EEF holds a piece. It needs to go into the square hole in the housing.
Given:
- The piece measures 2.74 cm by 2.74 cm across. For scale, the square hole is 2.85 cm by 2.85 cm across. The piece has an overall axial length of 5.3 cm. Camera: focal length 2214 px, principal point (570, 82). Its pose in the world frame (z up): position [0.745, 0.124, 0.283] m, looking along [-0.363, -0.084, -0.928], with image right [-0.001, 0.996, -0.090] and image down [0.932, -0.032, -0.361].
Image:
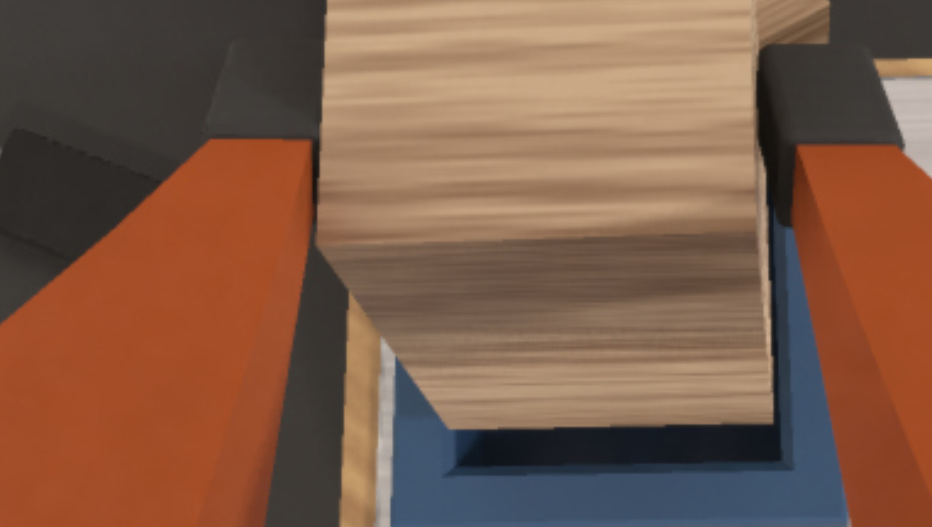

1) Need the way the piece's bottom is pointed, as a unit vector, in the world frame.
[0.00, 0.01, -1.00]
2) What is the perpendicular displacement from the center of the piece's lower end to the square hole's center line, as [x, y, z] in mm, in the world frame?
[1.2, 0.1, 0.0]
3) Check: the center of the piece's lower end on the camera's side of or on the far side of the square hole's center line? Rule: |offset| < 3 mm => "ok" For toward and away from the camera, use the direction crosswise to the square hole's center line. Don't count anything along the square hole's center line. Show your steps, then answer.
Bottom at (609, 269), square hole at (615, 302)
Gap along the axis ≈ 6.1 mm
Pushed straight in, it lands at (614, 289)
Its miss has a component of 13.2 px away from the camera
Scale that way ≈ 10.85 px/mm
Offset = 13.2 / 10.85 = 1.2 mm
Answer: ok
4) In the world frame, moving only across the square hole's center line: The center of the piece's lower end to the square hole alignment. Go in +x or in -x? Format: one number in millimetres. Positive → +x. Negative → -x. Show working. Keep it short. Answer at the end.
Move right ≈ -0.2 mm, along [-0.24, 0.97, 0.00]
Move away from the camera ≈ -1.2 mm, along [-0.97, -0.24, 0.00]
x: -0.2 × -0.24 + -1.2 × -0.97 = 1.2 mm
Answer: +1.2
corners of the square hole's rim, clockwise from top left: (459, 155), (771, 146), (781, 459), (452, 464)
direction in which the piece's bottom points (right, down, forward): [0.10, 0.36, 0.93]
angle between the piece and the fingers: 45 degrees
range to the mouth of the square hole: 19.8 cm
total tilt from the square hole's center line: 1 degree
